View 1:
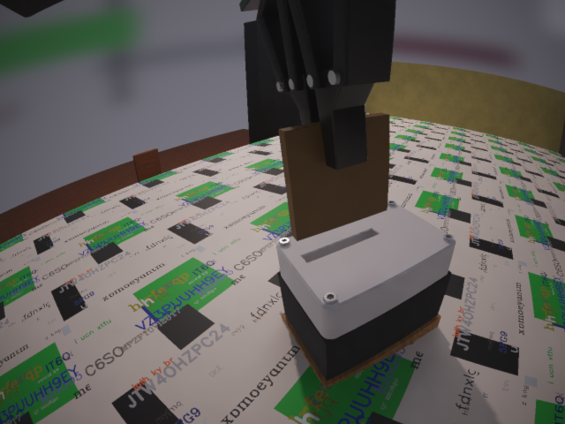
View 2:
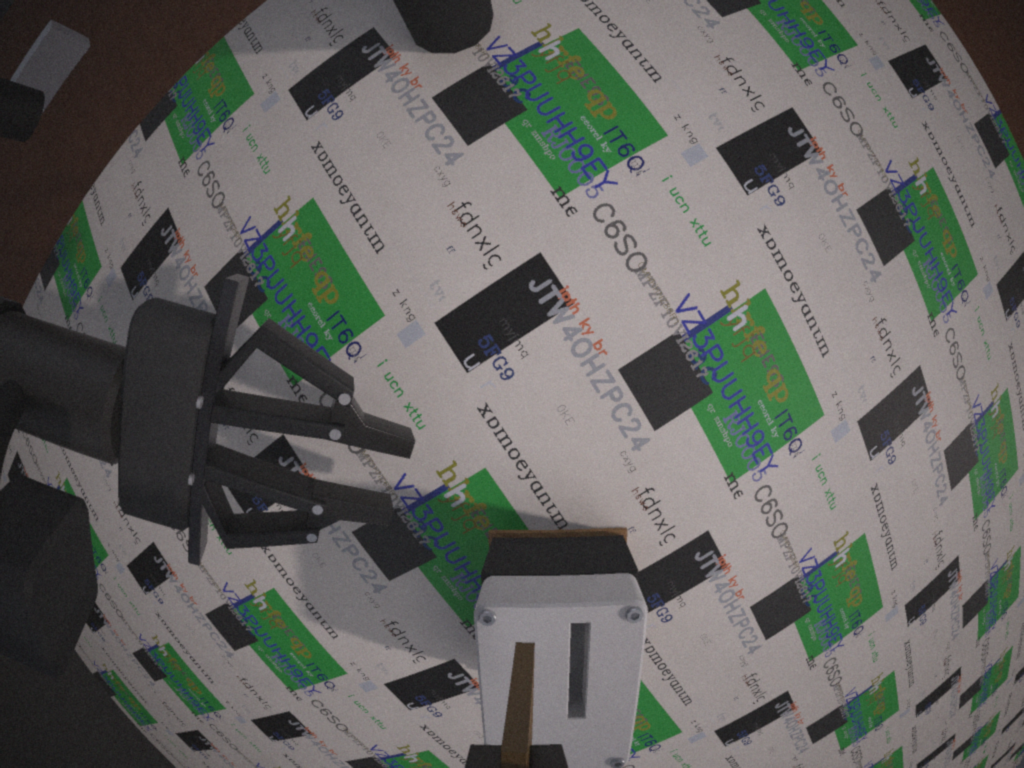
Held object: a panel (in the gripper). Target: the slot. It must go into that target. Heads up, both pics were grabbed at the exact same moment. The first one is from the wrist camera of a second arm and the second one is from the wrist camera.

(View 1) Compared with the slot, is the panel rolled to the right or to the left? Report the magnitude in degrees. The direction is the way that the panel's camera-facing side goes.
Left, 2 degrees
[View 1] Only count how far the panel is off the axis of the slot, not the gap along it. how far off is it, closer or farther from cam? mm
closer, 22.9 mm
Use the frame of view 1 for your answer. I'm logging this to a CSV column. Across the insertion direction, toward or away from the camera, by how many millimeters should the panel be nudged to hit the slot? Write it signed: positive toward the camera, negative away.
-22.9
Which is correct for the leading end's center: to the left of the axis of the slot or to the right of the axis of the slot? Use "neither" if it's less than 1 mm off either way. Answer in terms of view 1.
neither
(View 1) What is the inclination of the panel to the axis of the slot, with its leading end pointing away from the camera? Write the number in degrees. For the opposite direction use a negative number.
0
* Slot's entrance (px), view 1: (342, 244)
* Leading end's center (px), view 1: (342, 222)
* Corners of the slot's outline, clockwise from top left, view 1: (301, 255), (372, 228), (378, 233), (306, 262)
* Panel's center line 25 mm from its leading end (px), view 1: (341, 172)
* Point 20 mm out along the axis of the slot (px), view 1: (341, 214)
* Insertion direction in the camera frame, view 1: [0.12, 0.87, 0.48]
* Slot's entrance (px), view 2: (578, 674)
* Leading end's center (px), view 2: (524, 699)
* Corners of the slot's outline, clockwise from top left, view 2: (570, 624), (589, 623), (584, 718), (567, 718)
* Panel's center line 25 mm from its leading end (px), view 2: (519, 751)
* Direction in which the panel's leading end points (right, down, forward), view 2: [0.08, -0.04, 1.00]
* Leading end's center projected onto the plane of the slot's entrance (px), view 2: (528, 651)
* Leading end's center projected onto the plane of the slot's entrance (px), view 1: (342, 269)
